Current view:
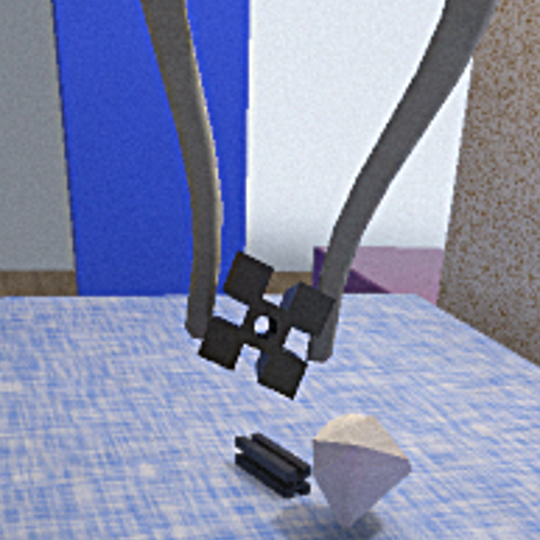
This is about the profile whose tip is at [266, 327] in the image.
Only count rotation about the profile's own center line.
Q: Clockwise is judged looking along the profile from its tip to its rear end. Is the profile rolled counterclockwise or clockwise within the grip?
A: clockwise
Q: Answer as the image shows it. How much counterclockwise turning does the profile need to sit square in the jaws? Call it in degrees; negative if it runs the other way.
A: 14
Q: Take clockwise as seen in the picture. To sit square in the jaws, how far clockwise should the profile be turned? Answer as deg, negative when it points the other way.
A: -14
